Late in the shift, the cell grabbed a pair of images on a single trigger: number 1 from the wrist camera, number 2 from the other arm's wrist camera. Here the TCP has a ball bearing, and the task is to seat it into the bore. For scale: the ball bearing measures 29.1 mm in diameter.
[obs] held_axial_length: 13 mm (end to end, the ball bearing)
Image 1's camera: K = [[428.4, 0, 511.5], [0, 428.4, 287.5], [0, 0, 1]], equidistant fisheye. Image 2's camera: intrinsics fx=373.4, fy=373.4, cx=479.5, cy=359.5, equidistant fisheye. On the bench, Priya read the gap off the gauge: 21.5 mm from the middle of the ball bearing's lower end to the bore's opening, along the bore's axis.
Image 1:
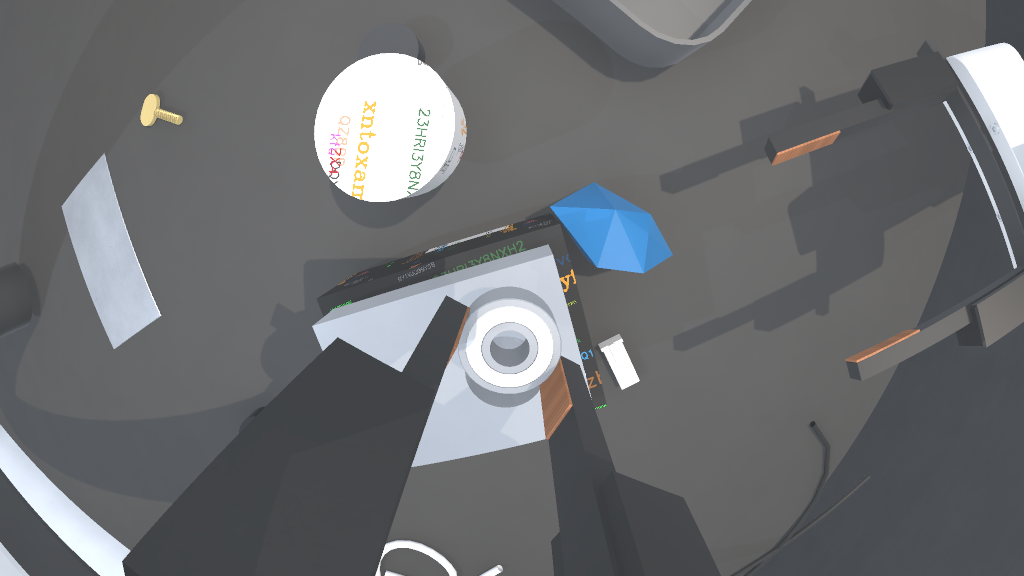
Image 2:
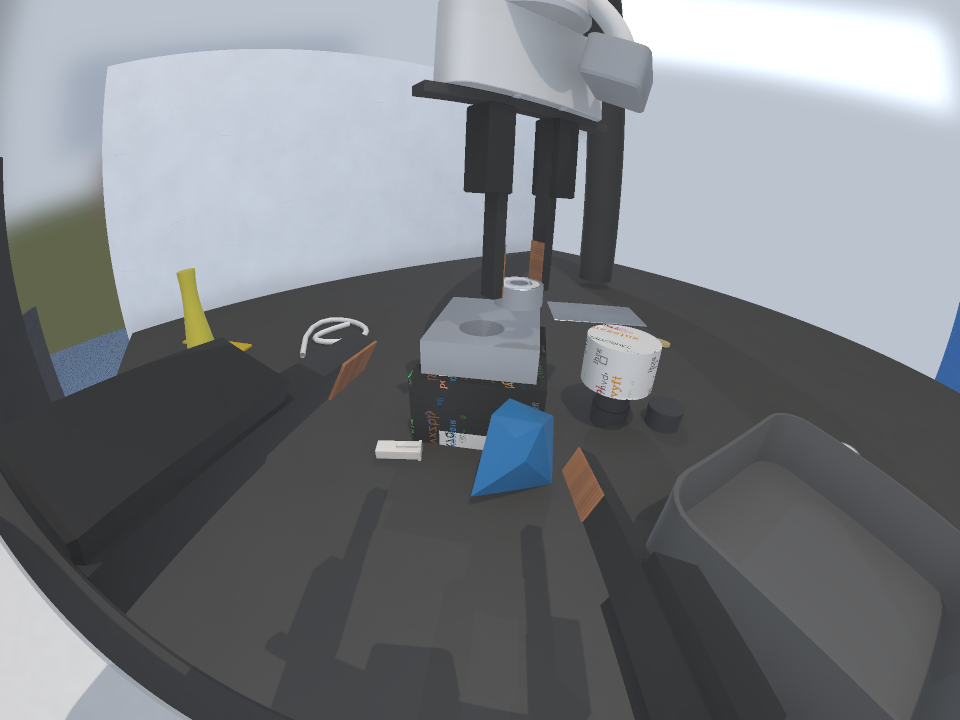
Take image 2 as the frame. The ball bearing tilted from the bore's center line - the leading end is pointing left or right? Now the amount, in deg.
right, 1°
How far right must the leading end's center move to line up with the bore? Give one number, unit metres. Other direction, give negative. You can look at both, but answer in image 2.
-0.022
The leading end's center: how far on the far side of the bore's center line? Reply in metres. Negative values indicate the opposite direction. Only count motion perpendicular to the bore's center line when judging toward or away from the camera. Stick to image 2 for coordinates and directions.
-0.011
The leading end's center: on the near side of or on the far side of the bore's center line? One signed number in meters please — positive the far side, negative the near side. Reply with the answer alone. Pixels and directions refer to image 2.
-0.011
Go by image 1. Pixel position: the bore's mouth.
[504, 373]
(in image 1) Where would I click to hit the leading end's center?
[509, 332]
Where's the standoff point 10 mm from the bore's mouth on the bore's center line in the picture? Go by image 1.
[504, 385]
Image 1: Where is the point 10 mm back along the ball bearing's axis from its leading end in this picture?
[509, 345]
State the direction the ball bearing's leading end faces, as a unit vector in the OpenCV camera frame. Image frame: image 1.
[-0.02, -0.26, 0.97]
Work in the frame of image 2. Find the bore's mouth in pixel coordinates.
[481, 327]
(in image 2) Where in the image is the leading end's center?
[518, 303]
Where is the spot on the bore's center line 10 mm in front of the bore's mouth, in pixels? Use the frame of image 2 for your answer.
[482, 313]
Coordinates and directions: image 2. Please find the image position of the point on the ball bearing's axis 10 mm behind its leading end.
[519, 287]
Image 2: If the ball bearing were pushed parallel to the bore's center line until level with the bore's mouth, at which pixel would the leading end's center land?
[515, 335]
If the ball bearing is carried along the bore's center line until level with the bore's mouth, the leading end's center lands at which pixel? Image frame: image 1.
[510, 311]
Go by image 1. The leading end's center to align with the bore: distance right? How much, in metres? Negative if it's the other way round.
-0.001
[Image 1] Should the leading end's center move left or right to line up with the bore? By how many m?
left, 0.001 m
